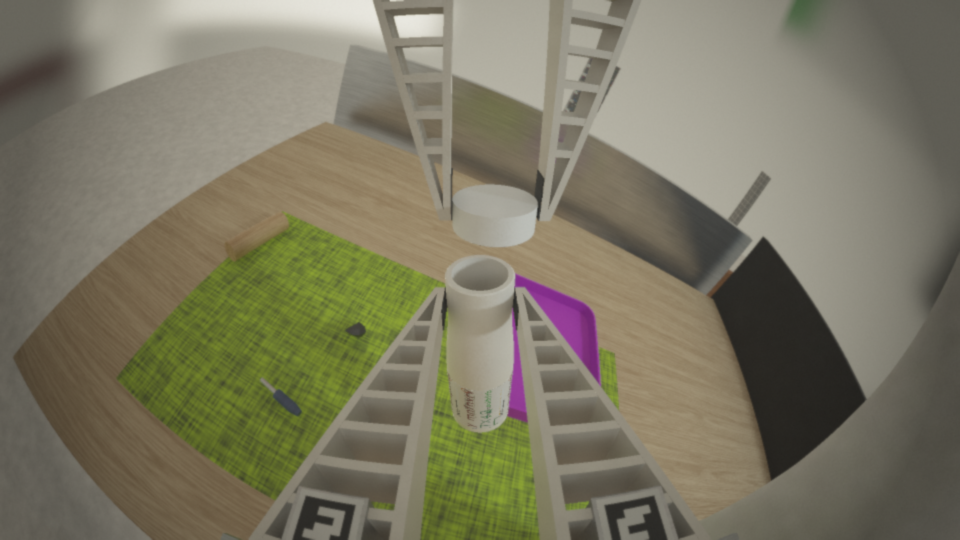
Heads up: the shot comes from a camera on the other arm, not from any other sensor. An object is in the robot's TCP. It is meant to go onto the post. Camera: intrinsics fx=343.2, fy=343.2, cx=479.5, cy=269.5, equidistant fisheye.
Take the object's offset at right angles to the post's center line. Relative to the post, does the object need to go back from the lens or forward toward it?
Forward toward the lens, 4.0 mm.
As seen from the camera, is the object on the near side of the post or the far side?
far
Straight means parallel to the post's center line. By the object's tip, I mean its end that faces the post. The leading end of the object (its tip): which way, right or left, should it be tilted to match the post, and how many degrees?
Right, 2°
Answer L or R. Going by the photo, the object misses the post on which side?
R
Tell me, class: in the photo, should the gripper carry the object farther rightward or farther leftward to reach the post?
It should carry it farther leftward.
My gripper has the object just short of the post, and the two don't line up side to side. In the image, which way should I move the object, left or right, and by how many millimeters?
Left, 5.3 mm
